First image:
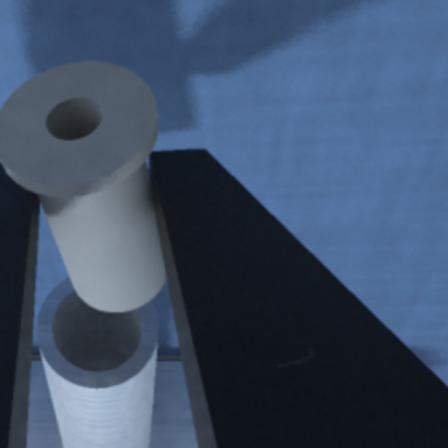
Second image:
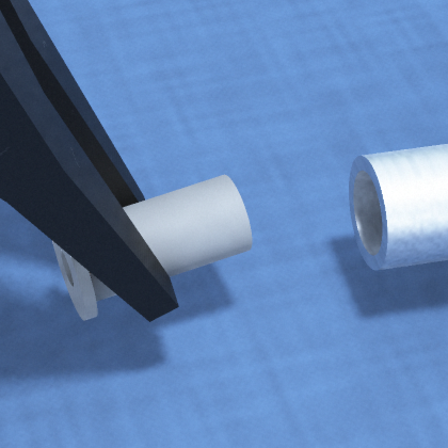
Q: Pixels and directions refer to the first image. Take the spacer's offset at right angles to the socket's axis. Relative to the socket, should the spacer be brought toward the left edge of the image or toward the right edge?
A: It should be brought toward the left edge.
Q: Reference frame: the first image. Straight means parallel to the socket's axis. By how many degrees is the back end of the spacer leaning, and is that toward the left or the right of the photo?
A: 9°, toward the left.
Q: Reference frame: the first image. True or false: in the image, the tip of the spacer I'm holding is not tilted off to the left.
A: True
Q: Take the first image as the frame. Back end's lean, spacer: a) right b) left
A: b
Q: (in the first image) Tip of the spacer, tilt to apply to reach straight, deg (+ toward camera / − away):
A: -6°
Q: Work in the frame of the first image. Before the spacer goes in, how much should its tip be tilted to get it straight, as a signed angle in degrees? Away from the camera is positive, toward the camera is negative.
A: +6°
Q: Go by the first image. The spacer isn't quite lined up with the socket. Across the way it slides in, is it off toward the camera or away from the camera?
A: toward
